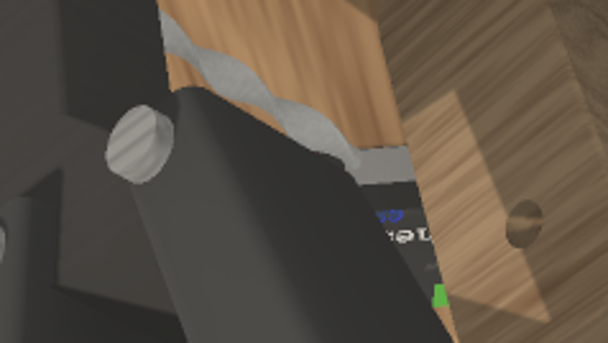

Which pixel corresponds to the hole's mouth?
(523, 224)

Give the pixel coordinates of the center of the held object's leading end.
(354, 158)

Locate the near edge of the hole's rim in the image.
(540, 231)

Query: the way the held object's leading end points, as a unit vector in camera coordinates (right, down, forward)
[0.83, 0.53, 0.18]

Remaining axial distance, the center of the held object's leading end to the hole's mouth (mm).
20.3 mm

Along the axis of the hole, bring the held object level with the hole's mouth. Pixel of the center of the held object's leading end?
(512, 221)

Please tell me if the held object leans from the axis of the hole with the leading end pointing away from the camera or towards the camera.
towards

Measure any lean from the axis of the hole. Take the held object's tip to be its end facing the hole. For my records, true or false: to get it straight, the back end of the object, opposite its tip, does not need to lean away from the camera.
True

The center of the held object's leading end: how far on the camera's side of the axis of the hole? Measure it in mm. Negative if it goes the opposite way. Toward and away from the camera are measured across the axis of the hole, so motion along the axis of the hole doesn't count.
-1.7

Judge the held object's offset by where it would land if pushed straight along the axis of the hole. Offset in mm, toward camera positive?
-1.7 mm

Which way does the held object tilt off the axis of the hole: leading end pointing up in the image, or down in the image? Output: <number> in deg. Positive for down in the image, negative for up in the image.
10

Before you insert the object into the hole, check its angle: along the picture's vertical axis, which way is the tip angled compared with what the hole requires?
Down

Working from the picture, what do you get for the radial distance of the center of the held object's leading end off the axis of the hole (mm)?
1.7
